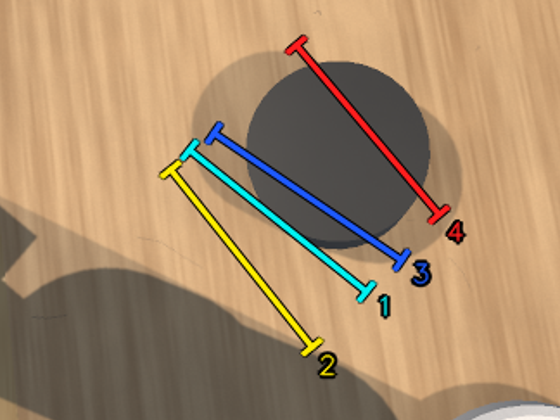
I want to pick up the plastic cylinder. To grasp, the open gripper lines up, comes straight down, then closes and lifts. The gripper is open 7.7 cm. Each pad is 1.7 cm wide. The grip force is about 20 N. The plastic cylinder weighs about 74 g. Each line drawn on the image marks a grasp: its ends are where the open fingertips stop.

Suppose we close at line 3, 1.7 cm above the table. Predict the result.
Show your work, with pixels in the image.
Open fingertips: (213, 133) and (401, 260)
Way in: clear.
The fingers overlap it by 1.1 cm from their tips.
Width at the pads: 5.7 cm
Once gripped, the pads press on it about 15° from head-on.
Weight: about 74 g
Center of mass: (336, 158), 1.7 cm horizontally from the middle of where it's gripped
The pads can hold that.
Answer: It's held firmly, and lifts cleanly.
